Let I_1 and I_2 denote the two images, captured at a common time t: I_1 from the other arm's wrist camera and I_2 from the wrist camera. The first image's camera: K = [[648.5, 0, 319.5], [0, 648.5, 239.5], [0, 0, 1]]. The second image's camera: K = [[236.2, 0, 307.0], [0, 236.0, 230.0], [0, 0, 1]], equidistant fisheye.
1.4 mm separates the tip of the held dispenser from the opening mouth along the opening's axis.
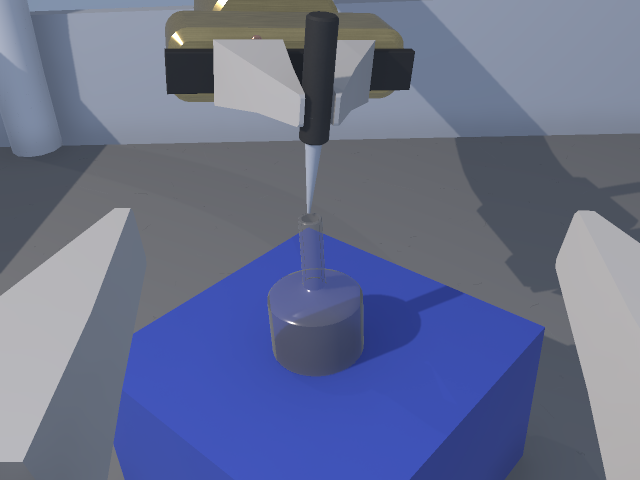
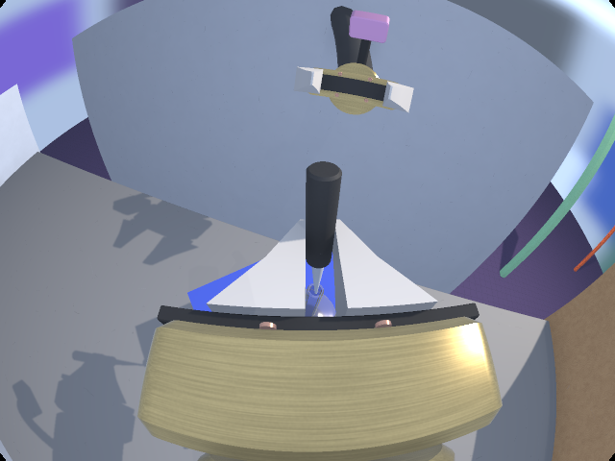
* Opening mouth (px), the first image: (310, 218)
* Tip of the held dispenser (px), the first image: (308, 212)
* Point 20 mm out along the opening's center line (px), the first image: (307, 177)
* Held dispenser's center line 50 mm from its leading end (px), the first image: (316, 106)
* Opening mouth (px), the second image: (315, 290)
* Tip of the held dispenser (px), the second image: (315, 292)
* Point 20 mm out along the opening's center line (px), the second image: (320, 273)
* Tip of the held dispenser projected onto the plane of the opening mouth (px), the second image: (315, 293)
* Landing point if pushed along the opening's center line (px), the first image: (308, 215)
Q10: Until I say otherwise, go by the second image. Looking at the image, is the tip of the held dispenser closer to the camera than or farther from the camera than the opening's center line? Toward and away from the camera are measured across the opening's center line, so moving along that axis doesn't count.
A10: Closer
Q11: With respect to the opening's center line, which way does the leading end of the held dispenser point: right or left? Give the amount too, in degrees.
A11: Right, 7 degrees
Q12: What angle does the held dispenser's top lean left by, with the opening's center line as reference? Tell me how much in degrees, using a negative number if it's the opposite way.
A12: 7
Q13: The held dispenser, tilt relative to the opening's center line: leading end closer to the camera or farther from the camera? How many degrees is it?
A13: 0 degrees
